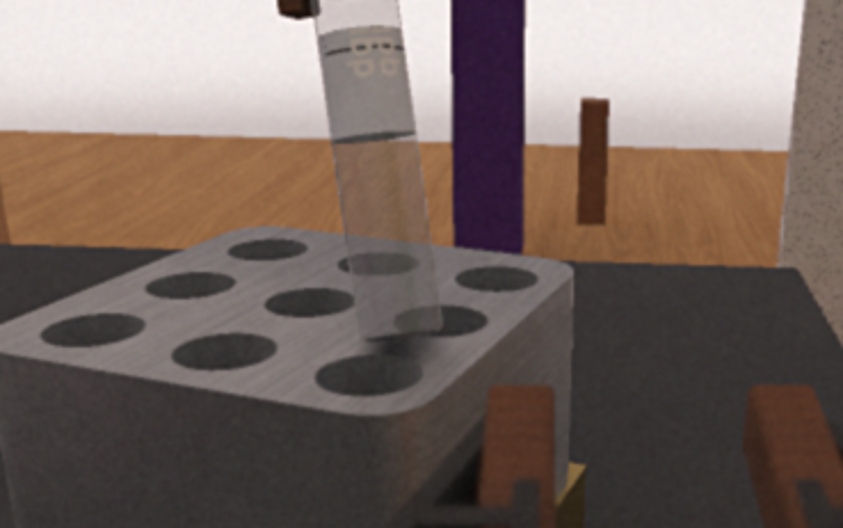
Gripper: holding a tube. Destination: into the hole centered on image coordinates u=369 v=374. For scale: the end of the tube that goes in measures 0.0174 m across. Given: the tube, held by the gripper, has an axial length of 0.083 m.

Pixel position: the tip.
[401, 335]
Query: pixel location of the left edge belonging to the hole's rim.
[314, 376]
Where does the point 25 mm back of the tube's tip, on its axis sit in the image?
[385, 215]
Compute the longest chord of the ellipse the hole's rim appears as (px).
109
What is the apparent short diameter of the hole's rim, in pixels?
41
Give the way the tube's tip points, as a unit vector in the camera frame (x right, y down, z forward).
[0.12, 0.99, 0.11]
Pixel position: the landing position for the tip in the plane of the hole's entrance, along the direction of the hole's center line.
[402, 346]
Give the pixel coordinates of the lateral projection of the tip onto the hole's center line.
[368, 363]
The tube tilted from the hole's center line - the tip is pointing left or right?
Right
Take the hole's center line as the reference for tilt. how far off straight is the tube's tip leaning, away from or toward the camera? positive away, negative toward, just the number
-16°
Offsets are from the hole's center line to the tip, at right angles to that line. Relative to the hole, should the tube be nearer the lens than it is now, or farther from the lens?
Nearer
